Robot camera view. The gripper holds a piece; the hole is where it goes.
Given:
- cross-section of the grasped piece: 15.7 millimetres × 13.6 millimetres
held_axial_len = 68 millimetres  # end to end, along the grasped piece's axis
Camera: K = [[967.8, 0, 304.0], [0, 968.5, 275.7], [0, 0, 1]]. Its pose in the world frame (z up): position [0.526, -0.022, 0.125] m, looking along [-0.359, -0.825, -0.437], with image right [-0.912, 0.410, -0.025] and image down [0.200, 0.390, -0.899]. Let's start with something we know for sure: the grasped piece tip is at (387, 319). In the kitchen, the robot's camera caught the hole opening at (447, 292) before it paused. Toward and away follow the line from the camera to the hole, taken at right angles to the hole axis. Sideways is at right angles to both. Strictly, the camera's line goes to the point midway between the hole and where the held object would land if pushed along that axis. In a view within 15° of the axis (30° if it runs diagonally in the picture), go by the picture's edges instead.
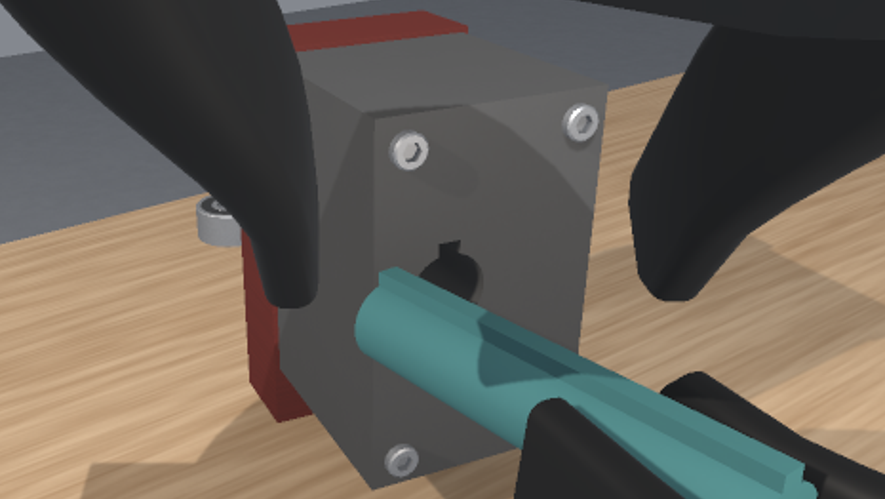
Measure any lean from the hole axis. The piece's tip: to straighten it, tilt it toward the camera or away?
Away, by 6.8°.

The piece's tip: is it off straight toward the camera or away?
Toward, by 6.8°.

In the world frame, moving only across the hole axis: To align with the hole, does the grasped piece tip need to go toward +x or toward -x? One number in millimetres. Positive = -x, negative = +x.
12

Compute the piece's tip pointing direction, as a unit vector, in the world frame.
[0.18, -0.98, -0.04]

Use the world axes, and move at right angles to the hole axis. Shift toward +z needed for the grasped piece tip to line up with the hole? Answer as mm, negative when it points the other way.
2

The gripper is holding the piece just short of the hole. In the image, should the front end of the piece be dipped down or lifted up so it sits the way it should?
up

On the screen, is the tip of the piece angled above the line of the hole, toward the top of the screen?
No

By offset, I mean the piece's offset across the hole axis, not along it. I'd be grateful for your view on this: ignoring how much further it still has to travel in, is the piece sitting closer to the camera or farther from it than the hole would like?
closer

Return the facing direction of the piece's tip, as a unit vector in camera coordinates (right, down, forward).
[-0.56, -0.32, 0.76]

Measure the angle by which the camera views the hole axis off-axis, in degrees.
40.1°

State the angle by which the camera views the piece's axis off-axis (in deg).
45.8°

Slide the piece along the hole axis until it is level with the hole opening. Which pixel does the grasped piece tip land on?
(383, 315)
